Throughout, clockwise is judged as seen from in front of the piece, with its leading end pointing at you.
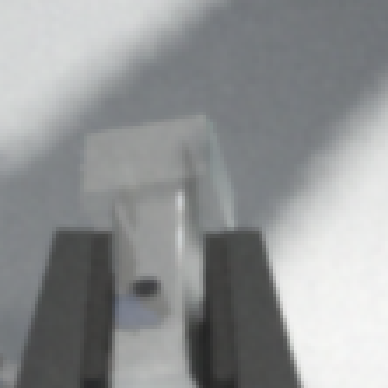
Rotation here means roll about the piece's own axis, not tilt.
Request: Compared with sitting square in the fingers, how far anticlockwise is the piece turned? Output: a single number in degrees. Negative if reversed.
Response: -14
